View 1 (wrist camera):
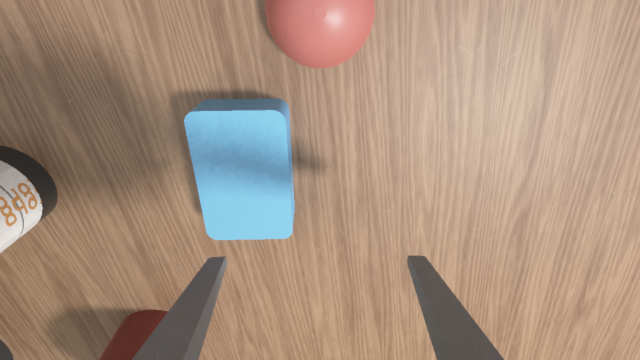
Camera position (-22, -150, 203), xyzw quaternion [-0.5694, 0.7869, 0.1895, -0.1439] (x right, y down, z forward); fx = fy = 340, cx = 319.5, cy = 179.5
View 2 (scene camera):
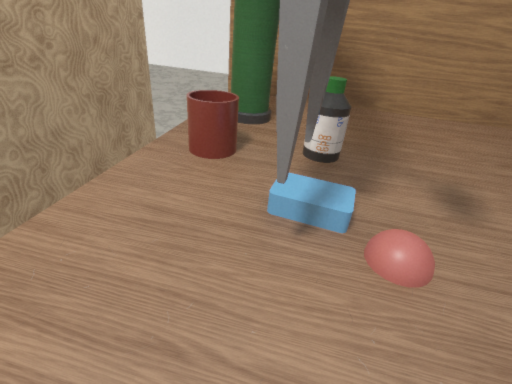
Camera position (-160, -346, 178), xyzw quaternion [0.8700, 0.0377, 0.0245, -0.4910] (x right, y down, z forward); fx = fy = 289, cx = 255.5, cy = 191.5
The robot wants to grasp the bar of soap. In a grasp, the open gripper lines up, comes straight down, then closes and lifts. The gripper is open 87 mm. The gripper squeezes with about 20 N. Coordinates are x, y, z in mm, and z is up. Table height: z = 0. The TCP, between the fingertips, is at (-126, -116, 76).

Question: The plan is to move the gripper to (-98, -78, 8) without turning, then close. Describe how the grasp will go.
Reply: It's held firmly, and lifts cleanly.

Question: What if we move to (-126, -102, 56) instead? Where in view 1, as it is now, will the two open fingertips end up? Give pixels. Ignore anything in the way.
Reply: (211, 241) and (373, 240)

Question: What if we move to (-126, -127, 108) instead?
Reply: (232, 307) and (454, 305)

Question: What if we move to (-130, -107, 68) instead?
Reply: (216, 259) and (387, 258)

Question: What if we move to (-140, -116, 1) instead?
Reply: (260, 202) and (385, 201)

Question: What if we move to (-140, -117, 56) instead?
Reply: (247, 254) and (405, 253)

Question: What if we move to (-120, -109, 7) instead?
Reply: (237, 185) and (370, 185)

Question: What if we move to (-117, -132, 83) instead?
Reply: (247, 247) and (443, 245)

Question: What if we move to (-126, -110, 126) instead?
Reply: (177, 359) and (424, 356)
